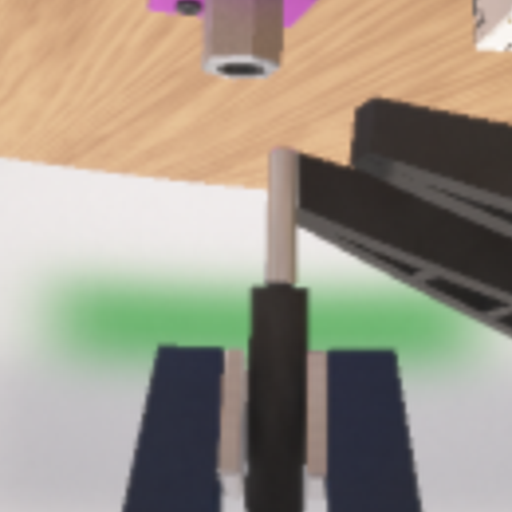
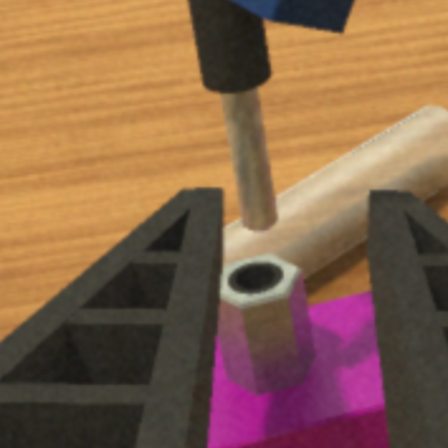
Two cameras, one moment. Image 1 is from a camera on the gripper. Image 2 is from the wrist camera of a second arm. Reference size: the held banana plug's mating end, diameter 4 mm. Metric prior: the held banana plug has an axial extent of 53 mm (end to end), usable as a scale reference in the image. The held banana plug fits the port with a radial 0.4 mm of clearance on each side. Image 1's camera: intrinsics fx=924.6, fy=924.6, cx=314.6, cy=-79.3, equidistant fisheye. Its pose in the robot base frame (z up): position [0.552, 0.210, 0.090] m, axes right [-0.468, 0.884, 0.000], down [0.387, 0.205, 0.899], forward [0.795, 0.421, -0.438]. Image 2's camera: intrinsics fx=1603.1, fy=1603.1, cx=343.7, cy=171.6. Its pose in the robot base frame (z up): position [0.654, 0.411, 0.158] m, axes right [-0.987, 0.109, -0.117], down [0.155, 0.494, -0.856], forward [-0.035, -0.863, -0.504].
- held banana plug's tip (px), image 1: [284, 149]
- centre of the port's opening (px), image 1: [241, 69]
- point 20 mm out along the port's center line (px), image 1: [237, 221]
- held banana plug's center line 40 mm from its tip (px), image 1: [275, 461]
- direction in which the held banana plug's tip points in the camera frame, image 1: [0.02, -0.89, 0.45]
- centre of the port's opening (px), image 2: [255, 277]
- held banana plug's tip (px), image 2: [261, 225]
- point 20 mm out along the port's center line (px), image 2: [229, 127]
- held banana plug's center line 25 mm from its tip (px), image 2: [226, 16]
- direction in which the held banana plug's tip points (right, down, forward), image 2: [0.11, 0.87, 0.48]
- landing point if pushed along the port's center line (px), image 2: [274, 302]
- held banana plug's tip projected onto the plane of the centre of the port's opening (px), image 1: [284, 72]
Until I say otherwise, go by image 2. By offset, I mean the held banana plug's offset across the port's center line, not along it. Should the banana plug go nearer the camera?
No
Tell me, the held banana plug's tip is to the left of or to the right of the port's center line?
right
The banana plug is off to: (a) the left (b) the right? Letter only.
b
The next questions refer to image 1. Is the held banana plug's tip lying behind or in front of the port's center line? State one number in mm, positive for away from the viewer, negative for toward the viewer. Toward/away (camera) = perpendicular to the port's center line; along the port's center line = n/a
0.7
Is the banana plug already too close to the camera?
No
